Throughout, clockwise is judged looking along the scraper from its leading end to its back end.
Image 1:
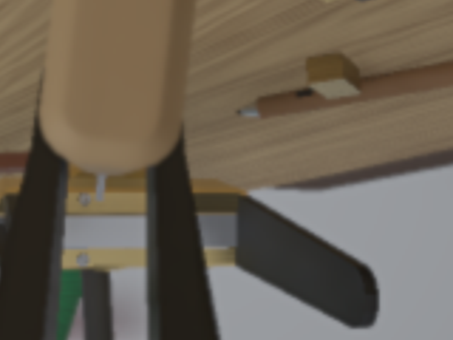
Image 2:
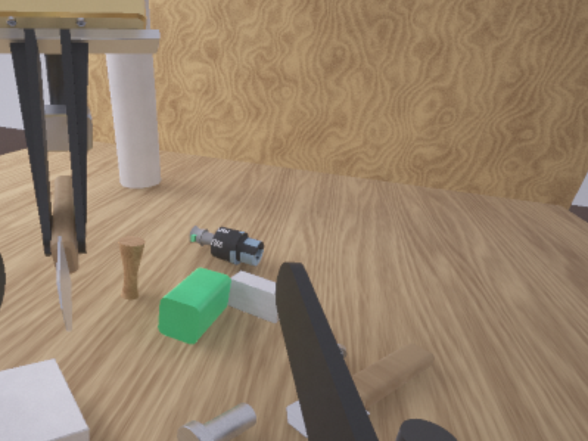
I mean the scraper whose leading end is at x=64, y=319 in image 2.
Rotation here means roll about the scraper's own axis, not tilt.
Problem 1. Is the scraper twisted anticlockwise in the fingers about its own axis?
Yes
